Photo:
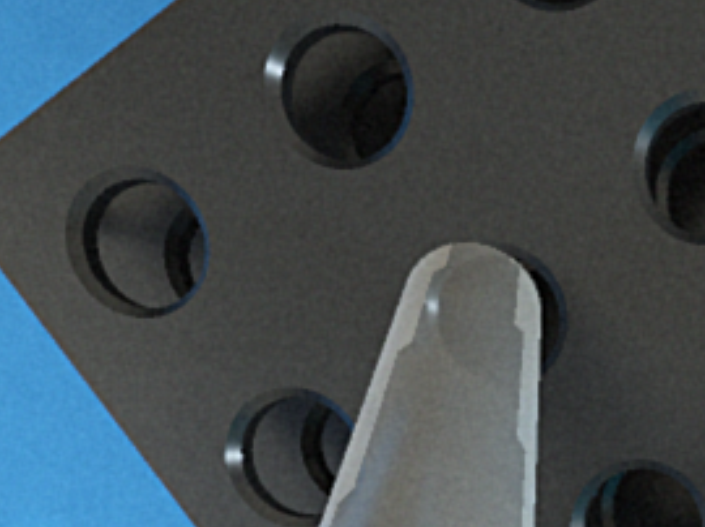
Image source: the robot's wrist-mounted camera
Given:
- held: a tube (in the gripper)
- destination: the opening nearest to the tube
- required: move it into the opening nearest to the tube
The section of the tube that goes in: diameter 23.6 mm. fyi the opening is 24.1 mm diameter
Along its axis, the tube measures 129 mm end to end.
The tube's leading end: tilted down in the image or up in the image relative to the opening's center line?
Up

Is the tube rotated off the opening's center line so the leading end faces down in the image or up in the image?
Up
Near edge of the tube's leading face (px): (533, 313)
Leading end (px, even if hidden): (473, 306)
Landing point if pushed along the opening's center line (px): (495, 311)

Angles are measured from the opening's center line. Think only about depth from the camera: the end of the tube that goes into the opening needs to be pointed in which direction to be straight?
Toward the camera
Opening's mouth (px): (495, 317)
